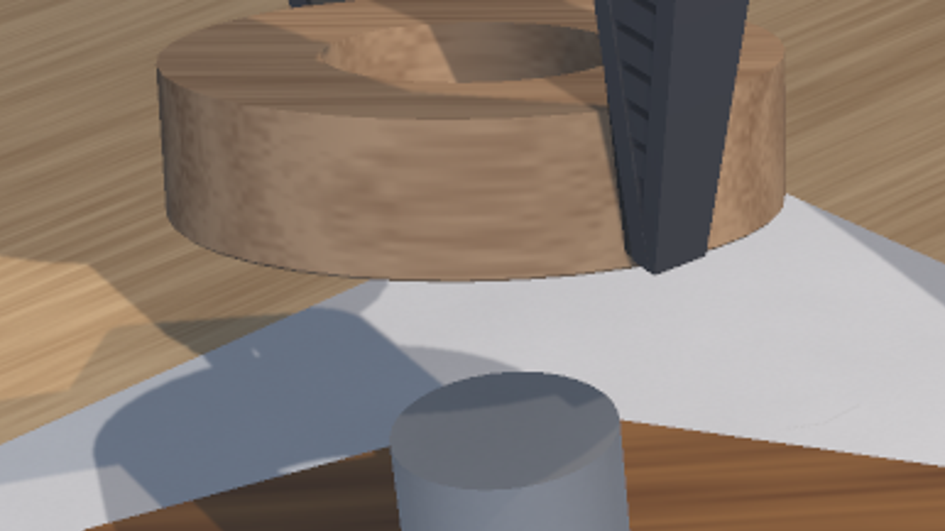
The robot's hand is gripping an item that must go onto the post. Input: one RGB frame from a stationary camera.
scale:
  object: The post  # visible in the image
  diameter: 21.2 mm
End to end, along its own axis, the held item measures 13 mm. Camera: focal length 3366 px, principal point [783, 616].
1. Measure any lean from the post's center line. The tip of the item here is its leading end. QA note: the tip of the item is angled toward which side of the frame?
Left
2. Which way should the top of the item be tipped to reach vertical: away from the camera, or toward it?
toward
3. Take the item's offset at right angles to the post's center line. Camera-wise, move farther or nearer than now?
Nearer
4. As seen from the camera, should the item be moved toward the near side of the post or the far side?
near
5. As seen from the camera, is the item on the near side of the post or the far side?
far
